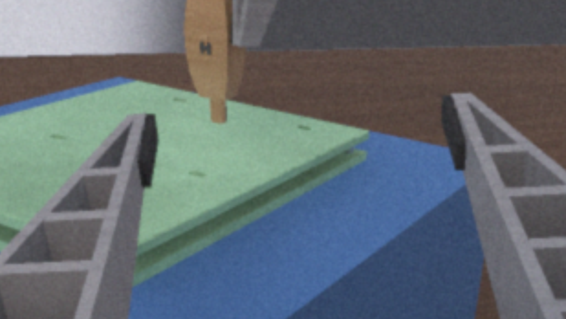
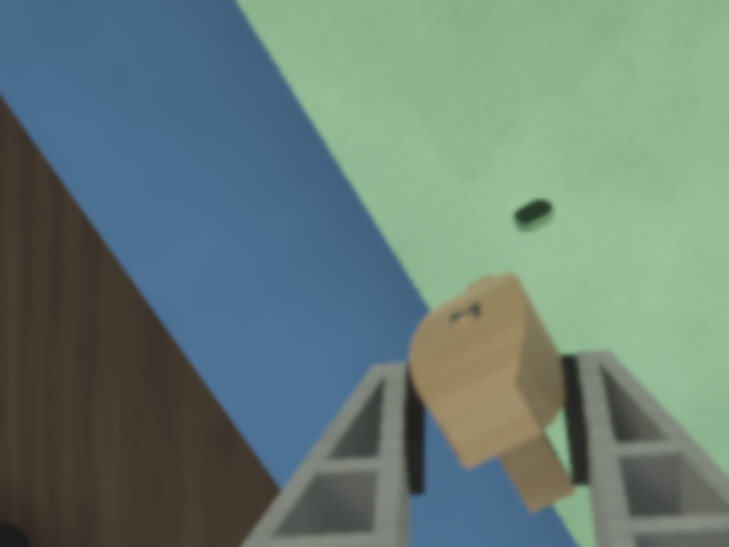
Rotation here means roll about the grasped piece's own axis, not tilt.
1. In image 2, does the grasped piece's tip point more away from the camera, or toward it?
away
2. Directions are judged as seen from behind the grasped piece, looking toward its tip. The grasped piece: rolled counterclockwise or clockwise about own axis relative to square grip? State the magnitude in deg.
24° counterclockwise
